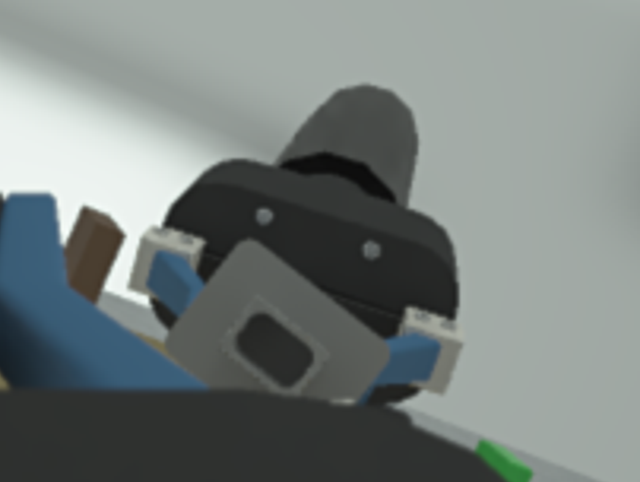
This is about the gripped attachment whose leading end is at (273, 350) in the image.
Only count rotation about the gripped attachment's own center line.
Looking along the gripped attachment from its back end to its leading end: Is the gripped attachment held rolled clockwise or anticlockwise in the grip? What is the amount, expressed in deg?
anticlockwise, 20°
